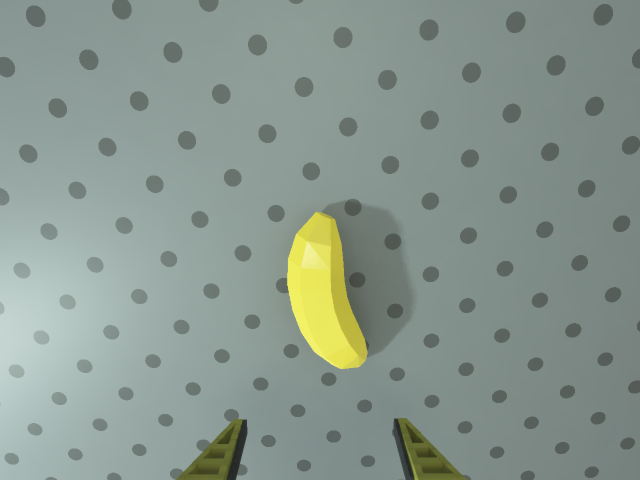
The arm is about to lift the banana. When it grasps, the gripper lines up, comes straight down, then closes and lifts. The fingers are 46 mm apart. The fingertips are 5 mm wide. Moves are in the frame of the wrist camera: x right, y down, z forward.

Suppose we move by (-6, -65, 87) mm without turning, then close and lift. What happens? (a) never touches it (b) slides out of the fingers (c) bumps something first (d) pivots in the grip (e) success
a
